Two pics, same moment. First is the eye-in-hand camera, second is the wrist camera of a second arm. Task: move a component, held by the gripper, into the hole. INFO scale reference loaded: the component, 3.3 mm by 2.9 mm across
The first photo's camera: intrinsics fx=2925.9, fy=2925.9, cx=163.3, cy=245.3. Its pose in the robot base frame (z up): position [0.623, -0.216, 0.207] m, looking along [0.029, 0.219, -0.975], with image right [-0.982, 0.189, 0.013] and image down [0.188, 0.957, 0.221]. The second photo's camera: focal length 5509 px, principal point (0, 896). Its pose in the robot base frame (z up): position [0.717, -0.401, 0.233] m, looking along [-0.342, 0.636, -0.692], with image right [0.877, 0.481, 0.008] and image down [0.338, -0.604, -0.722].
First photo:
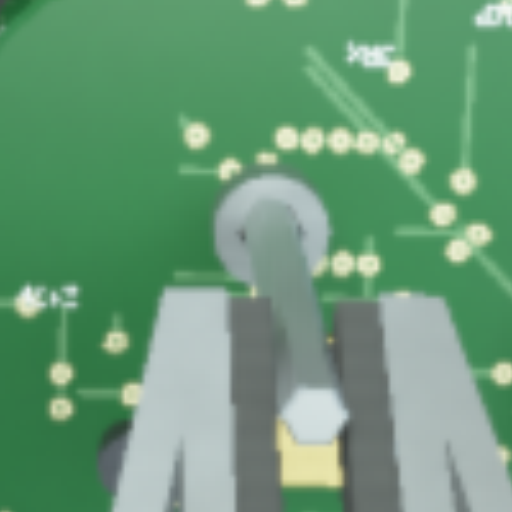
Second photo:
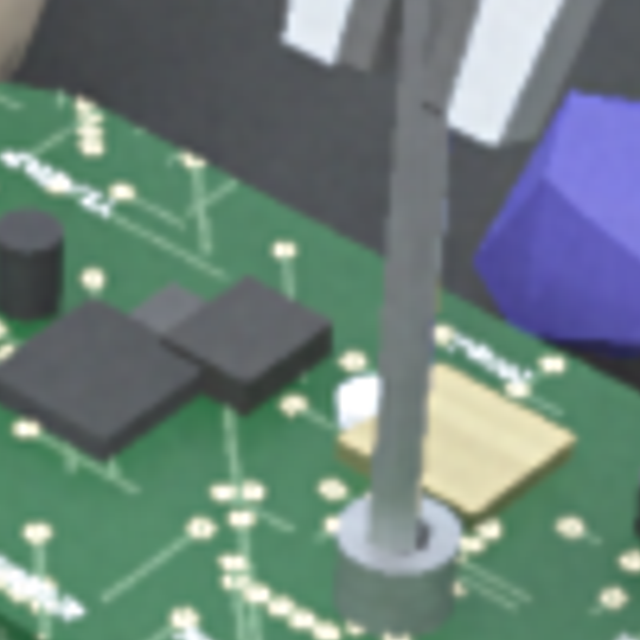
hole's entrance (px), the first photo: (271, 233)
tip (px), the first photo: (269, 220)
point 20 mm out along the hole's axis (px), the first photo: (289, 311)
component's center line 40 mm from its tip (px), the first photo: (309, 394)
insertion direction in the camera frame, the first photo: [-0.01, -0.22, 0.98]
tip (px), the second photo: (392, 538)
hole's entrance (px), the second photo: (399, 532)
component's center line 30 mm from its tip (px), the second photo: (424, 109)
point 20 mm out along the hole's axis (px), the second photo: (420, 253)
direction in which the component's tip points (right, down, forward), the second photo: [-0.01, 0.72, 0.69]
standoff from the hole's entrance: 0.1 mm
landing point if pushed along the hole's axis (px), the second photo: (392, 540)
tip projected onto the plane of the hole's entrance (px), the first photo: (269, 219)
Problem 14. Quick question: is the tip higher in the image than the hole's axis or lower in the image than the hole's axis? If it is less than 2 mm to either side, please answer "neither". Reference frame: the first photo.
neither
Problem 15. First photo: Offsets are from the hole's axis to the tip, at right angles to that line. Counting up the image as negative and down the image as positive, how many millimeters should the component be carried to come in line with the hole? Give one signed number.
+0.9 mm
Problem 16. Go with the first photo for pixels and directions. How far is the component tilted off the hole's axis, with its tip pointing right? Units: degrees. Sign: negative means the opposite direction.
0
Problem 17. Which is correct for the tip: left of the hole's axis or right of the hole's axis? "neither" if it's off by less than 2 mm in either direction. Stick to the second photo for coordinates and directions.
neither
